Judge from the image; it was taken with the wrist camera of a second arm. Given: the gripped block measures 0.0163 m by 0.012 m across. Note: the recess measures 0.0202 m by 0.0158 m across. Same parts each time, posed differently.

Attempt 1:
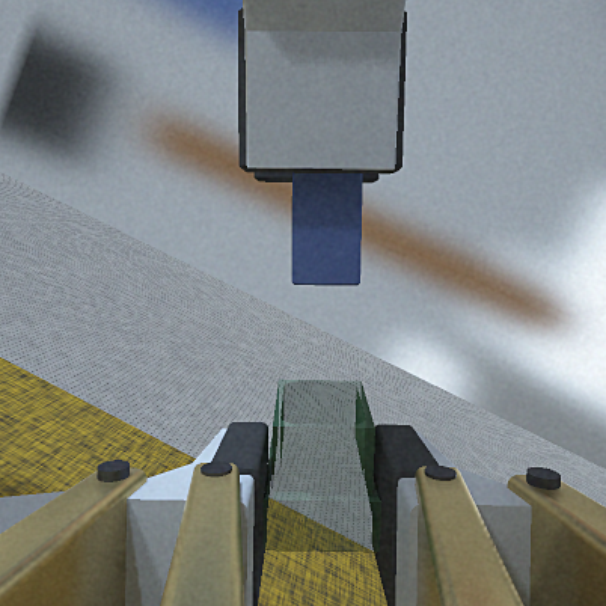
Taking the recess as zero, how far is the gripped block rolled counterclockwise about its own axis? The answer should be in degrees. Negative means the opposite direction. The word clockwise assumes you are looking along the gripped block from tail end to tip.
0
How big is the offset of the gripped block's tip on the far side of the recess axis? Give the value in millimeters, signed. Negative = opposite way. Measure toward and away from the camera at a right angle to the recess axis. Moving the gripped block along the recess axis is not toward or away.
-2.3
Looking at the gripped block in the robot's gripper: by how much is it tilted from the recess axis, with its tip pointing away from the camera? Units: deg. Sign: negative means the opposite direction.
-3
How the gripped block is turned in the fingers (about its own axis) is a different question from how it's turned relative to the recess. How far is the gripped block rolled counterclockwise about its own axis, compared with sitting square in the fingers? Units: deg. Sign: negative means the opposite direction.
0
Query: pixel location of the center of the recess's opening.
(321, 401)
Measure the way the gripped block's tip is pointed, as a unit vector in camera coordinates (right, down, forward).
[-0.01, 0.99, 0.11]

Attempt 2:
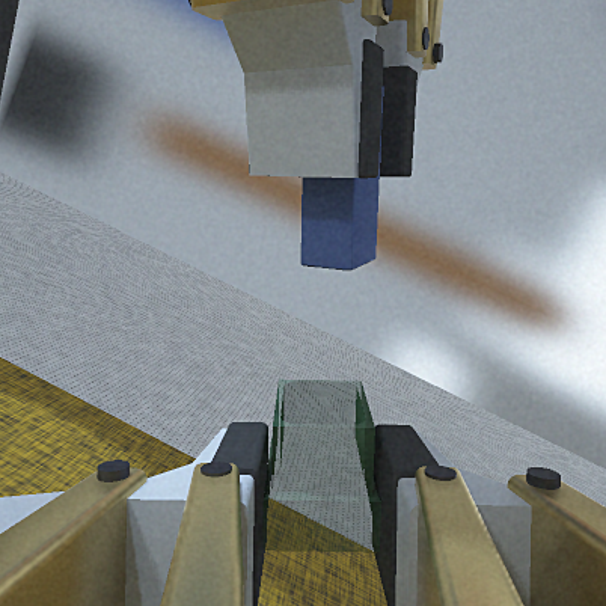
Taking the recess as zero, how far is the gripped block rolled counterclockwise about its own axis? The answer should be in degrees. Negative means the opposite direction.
-26
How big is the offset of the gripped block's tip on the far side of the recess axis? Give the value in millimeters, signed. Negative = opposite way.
16.9
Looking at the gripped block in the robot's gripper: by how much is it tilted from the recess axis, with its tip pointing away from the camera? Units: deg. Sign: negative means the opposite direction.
2
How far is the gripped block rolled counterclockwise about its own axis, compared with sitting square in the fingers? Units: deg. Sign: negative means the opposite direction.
0
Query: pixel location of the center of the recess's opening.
(321, 401)
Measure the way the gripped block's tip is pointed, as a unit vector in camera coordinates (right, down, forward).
[-0.02, 0.98, 0.20]

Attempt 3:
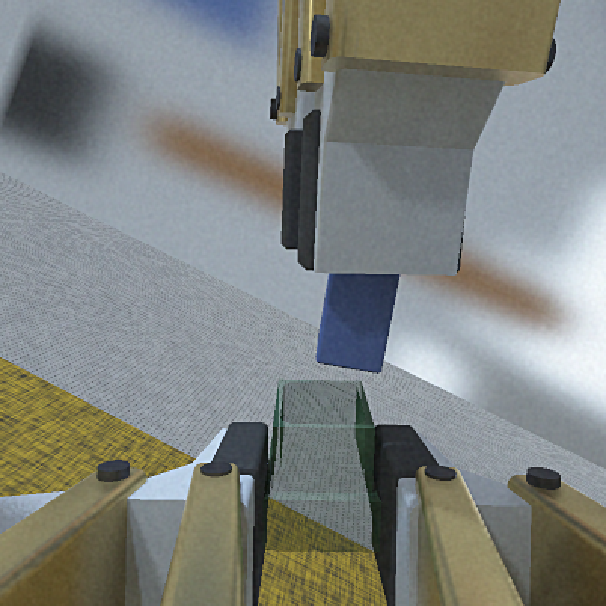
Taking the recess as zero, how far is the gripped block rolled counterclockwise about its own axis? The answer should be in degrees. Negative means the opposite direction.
-3
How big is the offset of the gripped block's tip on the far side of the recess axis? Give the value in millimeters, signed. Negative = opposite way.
-1.9
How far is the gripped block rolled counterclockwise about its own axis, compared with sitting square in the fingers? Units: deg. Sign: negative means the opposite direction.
-12
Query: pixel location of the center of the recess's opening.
(321, 401)
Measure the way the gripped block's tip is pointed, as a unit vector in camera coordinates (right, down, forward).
[-0.16, 0.97, 0.16]
